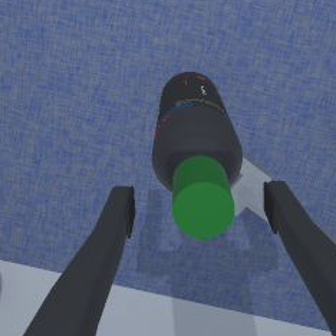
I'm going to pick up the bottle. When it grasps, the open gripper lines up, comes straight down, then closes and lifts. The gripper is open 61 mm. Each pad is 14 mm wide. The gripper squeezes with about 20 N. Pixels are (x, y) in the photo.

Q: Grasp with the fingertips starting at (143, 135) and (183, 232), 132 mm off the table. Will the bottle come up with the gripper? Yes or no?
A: No
